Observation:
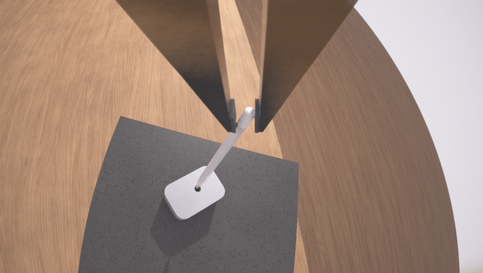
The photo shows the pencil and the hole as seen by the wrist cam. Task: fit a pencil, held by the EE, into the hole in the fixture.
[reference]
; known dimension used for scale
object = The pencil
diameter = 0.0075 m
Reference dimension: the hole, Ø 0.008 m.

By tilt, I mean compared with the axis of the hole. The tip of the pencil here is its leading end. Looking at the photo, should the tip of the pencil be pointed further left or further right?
It should be pointed further right.
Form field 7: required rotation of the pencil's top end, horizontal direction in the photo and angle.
Left, 3°
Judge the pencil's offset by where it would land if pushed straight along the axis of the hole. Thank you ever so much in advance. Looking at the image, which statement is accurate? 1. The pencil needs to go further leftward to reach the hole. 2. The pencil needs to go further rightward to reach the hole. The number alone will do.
2
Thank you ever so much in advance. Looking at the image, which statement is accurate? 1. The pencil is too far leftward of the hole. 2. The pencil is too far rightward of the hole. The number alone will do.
1
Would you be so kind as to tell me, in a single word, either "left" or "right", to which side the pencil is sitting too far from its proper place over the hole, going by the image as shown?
left
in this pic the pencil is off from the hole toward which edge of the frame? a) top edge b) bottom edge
b
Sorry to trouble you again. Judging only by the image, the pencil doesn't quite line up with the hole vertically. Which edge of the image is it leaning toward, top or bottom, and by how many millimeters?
Bottom, 4.5 mm
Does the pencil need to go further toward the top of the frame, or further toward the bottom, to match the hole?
Further toward the top
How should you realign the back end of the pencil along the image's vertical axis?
Tilt it down
